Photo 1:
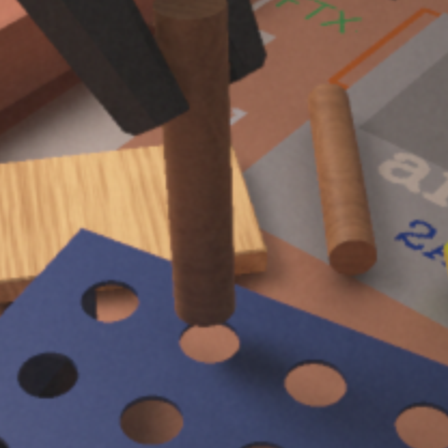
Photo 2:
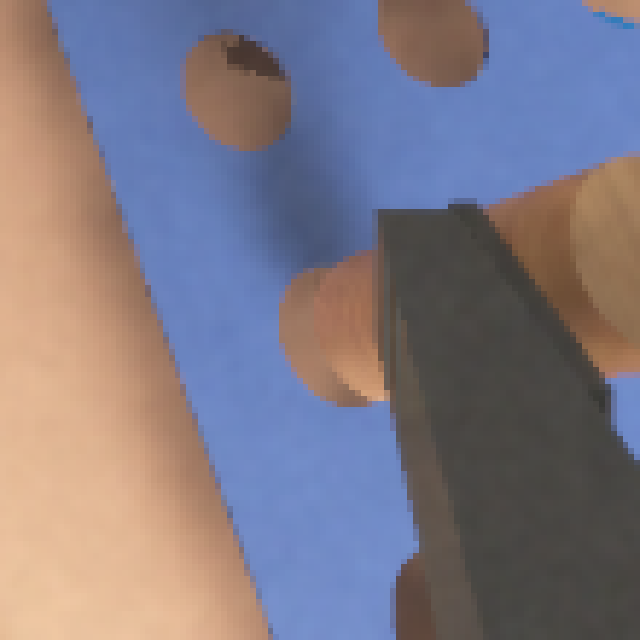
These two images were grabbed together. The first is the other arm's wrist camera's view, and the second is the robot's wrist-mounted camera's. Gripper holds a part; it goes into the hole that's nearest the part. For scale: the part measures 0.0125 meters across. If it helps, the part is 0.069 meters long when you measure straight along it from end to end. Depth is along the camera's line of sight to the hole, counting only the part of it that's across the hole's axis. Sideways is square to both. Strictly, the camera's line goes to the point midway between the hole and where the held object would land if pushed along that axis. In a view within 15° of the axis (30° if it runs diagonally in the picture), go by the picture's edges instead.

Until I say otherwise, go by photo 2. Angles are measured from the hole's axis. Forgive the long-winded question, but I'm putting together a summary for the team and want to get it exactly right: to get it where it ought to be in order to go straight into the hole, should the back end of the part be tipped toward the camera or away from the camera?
Away
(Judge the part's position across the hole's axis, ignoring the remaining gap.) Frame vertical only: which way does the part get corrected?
Toward the top
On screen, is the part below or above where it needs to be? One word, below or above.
below
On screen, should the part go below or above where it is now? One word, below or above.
above
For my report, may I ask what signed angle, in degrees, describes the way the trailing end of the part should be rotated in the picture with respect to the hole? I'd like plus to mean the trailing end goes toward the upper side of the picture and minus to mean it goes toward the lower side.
+4°
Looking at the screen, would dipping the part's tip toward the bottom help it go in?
Yes
